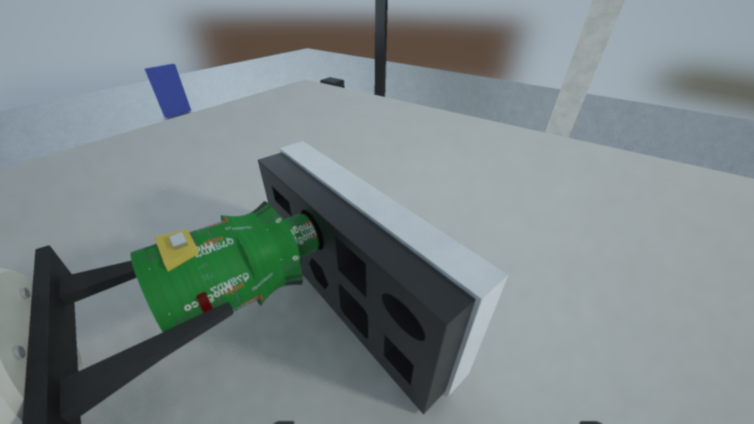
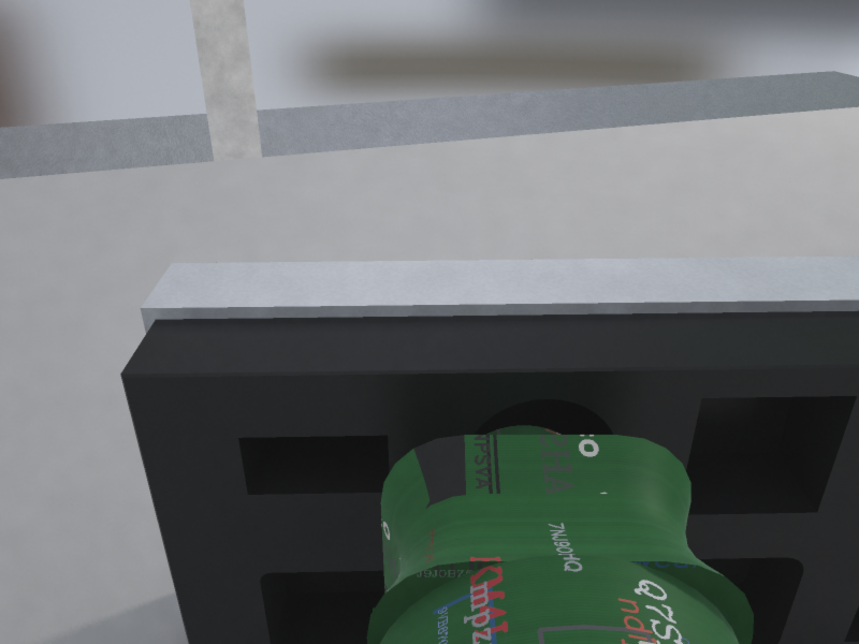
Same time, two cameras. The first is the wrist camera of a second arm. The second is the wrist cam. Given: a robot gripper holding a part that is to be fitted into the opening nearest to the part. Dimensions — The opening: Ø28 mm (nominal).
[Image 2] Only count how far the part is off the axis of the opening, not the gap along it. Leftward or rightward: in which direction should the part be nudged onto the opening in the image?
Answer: Rightward

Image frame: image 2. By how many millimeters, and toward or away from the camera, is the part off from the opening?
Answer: 2.9 mm away from the camera.

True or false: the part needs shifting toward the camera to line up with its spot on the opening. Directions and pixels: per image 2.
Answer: True

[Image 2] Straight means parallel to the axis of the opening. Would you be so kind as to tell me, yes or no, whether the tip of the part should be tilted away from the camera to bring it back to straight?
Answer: No

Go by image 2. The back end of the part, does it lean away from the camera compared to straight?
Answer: No

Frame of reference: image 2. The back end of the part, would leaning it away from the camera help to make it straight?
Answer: Yes
